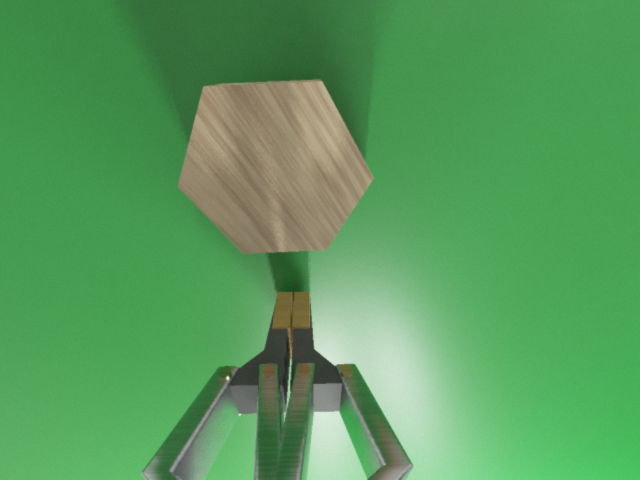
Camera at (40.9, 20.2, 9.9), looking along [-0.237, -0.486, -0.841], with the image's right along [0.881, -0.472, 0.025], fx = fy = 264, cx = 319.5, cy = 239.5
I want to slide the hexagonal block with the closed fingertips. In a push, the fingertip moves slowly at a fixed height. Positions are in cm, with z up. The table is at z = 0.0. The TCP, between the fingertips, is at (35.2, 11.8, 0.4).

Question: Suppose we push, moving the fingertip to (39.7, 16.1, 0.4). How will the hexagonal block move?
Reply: It slides, and turns counterclockwise by about 30° (seen from above).
